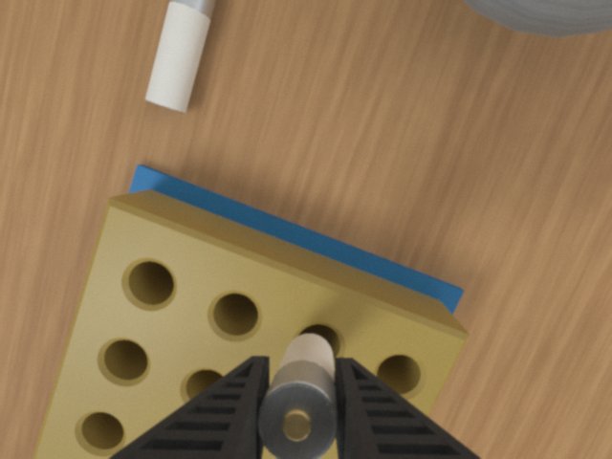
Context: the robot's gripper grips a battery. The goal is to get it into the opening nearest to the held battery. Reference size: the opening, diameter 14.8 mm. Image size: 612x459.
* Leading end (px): (309, 357)
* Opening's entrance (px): (318, 347)
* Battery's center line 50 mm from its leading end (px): (297, 423)
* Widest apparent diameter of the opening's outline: 45 px
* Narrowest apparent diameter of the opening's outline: 41 px
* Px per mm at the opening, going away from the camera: 2.8
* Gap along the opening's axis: 9.9 mm
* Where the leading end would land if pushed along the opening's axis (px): (309, 342)
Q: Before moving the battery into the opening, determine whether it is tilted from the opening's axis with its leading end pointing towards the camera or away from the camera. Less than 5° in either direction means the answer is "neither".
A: Away
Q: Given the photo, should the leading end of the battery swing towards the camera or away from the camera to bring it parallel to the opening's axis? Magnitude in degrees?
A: Towards, 15.7°
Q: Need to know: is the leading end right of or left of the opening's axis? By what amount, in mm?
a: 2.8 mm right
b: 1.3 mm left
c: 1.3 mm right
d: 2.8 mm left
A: d
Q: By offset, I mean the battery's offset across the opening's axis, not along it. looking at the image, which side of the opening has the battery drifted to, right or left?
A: left
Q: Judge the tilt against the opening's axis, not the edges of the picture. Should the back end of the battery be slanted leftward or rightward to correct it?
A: It should be slanted rightward.
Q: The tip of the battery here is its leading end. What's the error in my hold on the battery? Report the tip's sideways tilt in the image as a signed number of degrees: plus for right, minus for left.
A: 1.9°
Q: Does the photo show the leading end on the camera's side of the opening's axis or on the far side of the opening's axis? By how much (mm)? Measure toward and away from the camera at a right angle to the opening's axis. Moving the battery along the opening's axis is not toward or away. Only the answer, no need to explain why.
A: Camera's side, 1.8 mm
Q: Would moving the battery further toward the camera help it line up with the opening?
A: No
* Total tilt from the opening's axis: 15.9°
